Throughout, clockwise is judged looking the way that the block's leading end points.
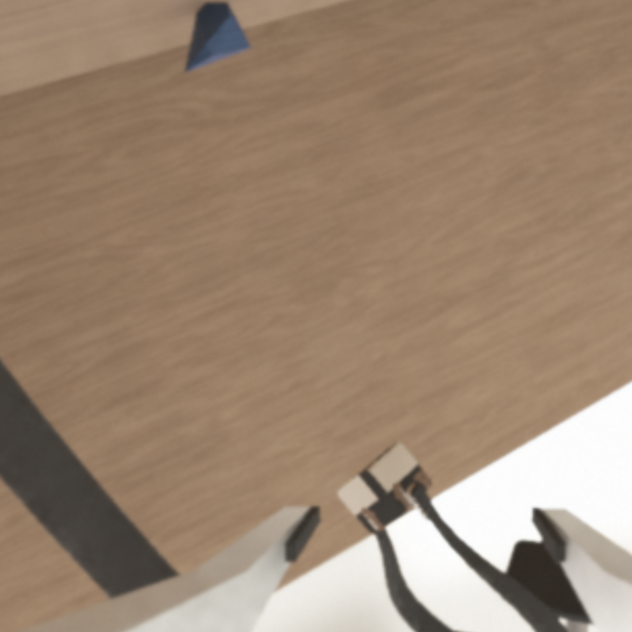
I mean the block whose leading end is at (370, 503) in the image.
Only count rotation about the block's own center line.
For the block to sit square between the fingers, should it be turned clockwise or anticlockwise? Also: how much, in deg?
27.4° anticlockwise
